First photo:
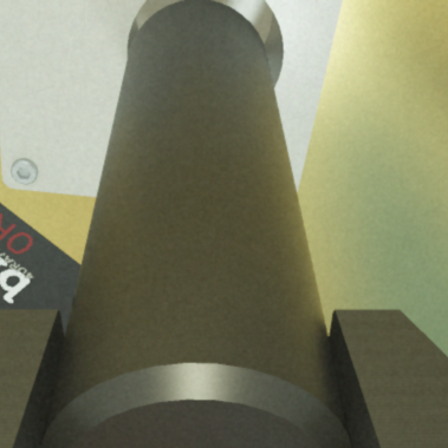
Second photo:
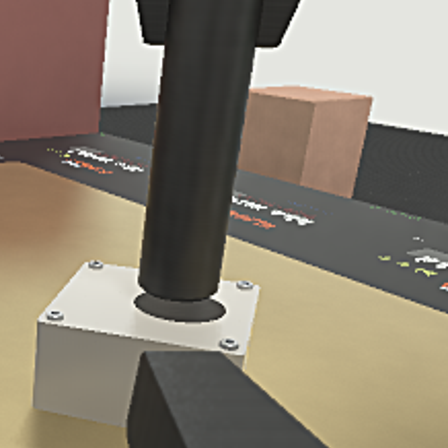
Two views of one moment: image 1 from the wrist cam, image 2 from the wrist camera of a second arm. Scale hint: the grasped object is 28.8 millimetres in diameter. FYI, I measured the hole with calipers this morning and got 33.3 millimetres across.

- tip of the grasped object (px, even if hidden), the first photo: (197, 69)
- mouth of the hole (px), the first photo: (205, 57)
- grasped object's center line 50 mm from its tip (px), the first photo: (197, 192)
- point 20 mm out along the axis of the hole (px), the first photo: (206, 94)
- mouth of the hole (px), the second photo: (179, 305)
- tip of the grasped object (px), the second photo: (176, 290)
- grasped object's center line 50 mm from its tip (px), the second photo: (195, 153)
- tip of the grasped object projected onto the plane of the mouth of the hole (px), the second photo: (174, 305)
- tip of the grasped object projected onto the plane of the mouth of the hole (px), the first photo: (197, 58)

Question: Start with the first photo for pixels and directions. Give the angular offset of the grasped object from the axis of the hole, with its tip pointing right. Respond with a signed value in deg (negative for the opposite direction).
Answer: 0

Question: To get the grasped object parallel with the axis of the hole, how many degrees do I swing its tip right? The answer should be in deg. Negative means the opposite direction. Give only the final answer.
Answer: 0
